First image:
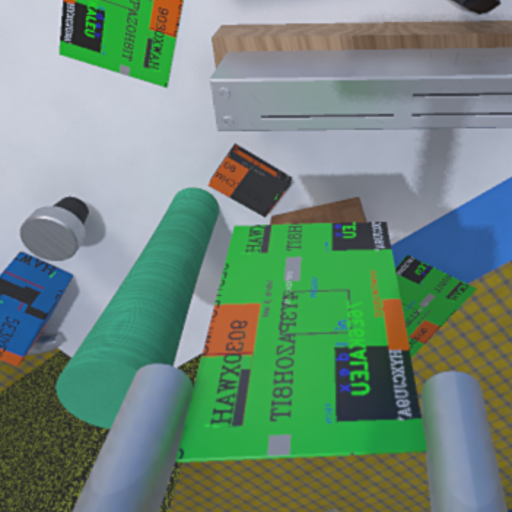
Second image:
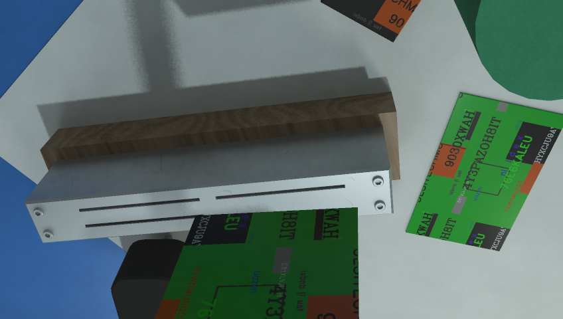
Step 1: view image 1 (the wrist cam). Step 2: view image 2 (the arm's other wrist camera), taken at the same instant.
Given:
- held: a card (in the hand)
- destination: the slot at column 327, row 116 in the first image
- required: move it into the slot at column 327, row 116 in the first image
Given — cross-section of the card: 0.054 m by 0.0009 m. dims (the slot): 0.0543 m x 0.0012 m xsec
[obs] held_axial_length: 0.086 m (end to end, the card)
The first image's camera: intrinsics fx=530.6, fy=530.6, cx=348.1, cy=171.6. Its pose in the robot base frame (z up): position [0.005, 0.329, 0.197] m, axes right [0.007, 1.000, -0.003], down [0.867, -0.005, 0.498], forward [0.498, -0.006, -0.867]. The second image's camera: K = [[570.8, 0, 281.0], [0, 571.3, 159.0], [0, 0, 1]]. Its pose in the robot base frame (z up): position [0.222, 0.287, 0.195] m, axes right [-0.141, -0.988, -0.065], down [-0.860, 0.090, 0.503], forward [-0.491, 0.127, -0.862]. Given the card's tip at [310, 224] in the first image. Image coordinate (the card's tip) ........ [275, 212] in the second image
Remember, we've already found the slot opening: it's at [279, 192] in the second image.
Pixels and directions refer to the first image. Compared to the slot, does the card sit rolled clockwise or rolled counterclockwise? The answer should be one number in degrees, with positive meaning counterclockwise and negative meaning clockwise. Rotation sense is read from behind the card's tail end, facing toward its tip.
-1
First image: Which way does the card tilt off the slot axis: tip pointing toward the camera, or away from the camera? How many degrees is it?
0°
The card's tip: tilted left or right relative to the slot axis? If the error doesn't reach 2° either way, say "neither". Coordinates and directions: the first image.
Left
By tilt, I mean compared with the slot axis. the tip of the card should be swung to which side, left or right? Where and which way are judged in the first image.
right
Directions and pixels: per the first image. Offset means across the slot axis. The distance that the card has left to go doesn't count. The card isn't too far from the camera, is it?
Yes, it is.
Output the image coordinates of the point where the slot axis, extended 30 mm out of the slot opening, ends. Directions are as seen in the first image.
[324, 150]
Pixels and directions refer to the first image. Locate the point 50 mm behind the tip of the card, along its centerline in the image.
[307, 330]
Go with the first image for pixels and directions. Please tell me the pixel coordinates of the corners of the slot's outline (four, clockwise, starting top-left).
[263, 115], [391, 114], [391, 116], [264, 118]
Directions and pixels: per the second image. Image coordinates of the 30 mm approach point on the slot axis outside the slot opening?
[273, 236]
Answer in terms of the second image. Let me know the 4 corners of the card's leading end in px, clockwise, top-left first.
[199, 214], [353, 207], [353, 209], [200, 217]
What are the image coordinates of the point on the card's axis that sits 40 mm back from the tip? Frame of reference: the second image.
[257, 299]
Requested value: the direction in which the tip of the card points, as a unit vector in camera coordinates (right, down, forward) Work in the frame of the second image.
[0.11, -0.51, 0.85]
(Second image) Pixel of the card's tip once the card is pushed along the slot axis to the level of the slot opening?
[283, 145]
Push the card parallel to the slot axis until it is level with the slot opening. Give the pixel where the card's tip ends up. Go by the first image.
[317, 162]
